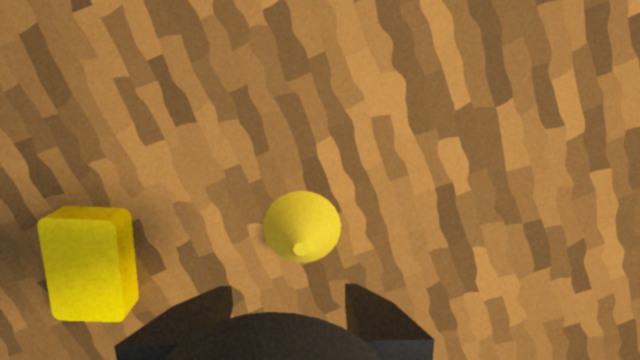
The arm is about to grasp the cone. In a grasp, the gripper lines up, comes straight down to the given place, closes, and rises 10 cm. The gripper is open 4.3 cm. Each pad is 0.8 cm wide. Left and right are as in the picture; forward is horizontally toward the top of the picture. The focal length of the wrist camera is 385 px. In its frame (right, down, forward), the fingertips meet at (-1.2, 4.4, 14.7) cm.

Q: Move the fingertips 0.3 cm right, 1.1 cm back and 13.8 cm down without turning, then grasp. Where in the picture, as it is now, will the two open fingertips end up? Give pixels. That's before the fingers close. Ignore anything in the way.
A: (274, 200) and (333, 199)

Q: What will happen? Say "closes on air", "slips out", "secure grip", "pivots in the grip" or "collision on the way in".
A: slips out
